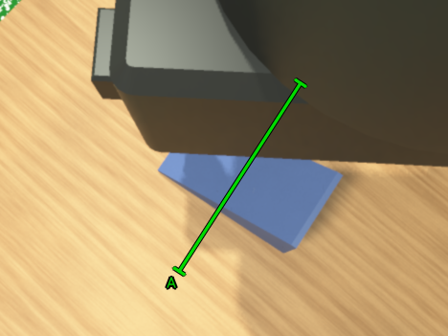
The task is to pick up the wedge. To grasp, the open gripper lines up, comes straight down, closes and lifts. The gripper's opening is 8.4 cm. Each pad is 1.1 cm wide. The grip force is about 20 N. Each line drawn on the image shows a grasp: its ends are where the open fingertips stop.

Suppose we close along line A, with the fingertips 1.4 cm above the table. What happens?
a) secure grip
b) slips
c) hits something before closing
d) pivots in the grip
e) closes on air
a
